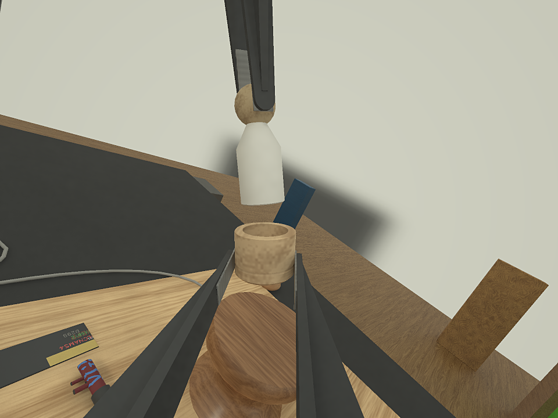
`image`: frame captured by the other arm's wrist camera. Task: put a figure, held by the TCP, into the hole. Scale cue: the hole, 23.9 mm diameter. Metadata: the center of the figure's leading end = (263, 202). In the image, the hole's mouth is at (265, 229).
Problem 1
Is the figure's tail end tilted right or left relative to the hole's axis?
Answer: Left
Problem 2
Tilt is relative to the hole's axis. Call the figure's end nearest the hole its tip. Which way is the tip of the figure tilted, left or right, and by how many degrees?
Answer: Right, 5.8 degrees
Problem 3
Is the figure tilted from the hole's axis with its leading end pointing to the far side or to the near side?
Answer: Near side
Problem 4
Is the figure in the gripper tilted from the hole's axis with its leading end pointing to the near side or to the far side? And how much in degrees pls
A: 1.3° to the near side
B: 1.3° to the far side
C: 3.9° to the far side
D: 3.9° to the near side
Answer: D
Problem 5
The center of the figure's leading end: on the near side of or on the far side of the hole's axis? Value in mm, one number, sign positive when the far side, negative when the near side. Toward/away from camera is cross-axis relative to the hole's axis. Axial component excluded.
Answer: 4.0
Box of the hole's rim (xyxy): [242, 223, 288, 236]
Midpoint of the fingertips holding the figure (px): (256, 116)
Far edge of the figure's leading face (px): (263, 200)
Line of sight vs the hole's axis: 73.7°
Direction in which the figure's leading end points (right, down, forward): [0.07, 0.99, 0.14]
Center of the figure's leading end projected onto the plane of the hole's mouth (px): (262, 227)
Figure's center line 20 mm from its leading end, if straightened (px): (263, 164)
